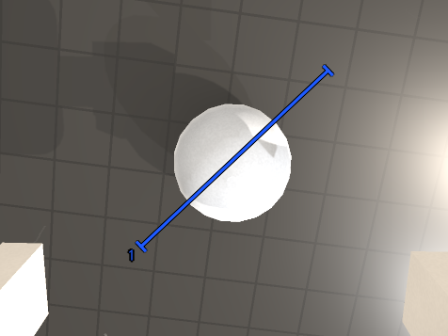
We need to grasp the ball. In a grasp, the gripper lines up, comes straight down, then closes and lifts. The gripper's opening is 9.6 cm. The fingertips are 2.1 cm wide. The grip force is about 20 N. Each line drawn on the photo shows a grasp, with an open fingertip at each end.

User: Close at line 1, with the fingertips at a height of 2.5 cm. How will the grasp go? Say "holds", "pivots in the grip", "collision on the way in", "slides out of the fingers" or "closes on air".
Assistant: holds
